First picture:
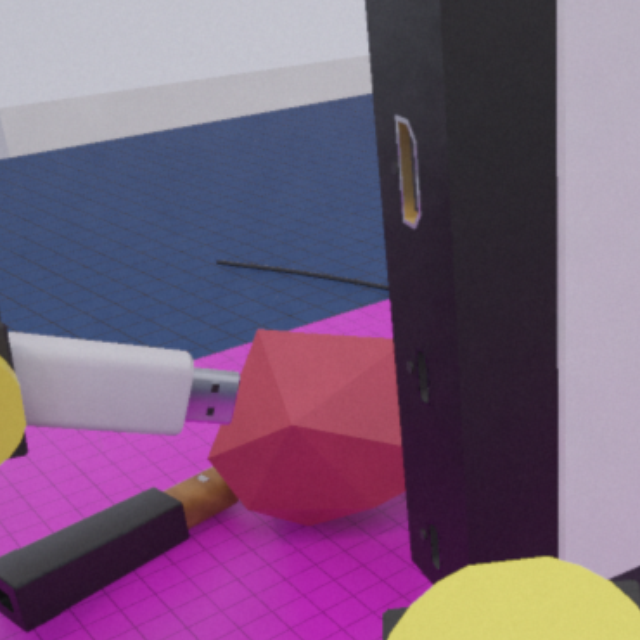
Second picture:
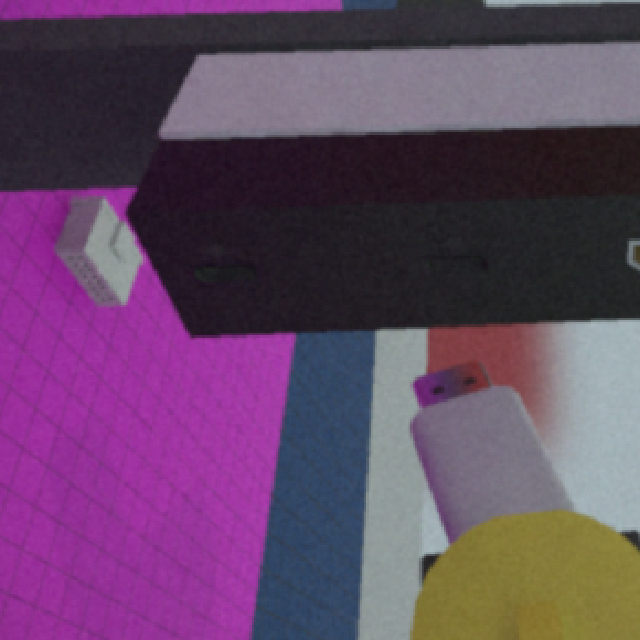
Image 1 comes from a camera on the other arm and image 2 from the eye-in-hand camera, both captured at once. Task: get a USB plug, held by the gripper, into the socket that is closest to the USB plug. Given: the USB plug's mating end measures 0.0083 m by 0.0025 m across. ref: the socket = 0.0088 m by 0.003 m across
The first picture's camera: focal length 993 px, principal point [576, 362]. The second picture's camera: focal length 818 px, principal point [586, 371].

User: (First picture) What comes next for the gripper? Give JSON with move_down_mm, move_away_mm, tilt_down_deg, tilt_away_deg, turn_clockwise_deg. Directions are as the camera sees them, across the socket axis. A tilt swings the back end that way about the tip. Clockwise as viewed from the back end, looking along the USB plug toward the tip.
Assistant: {"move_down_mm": 4.1, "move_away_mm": -5.8, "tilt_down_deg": 20, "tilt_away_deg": 4, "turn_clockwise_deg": 0}

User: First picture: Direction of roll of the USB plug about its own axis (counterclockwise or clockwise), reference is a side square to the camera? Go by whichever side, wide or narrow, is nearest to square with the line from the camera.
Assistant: Clockwise
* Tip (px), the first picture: [234, 398]
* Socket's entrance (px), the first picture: [423, 377]
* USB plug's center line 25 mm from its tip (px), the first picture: [43, 381]
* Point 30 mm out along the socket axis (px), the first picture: [229, 429]
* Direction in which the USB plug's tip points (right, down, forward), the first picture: [0.83, 0.11, 0.54]
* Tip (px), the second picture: [447, 375]
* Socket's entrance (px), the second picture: [457, 264]
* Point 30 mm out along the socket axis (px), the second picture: [445, 434]
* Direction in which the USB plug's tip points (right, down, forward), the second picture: [-0.38, -0.62, 0.68]
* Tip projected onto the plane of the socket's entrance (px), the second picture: [458, 224]
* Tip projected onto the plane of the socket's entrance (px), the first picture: [403, 355]

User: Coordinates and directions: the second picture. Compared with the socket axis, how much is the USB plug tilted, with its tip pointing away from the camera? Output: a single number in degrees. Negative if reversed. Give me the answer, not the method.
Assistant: 9

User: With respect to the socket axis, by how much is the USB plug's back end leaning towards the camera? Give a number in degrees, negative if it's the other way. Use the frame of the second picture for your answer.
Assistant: 9
